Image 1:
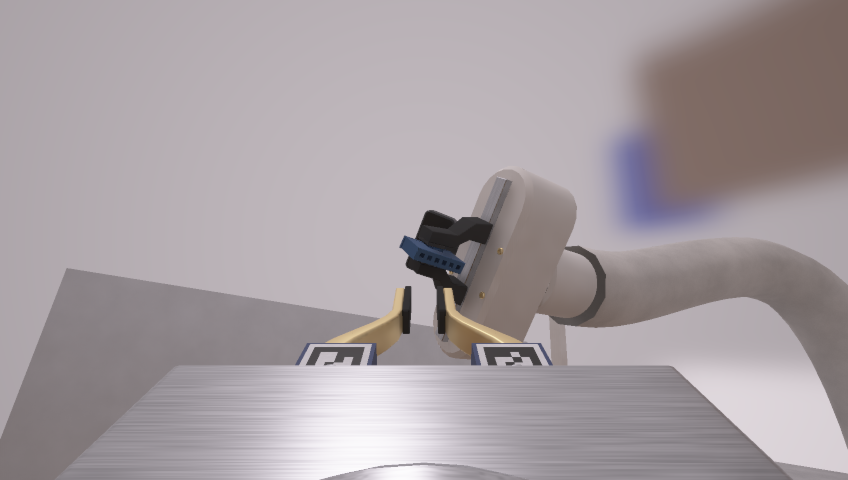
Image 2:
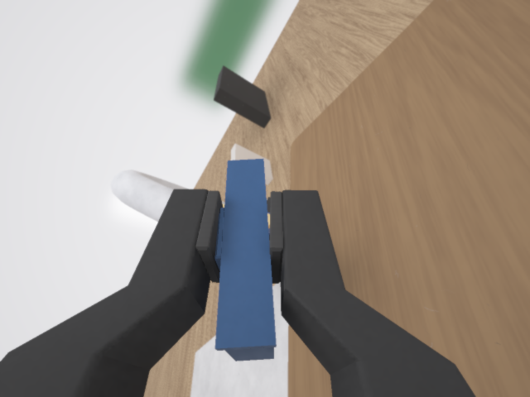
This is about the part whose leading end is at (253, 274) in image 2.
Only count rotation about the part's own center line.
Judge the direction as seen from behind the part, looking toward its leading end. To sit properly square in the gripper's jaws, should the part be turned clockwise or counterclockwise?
clockwise
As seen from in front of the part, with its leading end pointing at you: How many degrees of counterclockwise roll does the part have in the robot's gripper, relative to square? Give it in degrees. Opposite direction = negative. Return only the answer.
-4
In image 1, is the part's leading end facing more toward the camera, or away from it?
toward
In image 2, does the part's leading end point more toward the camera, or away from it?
away
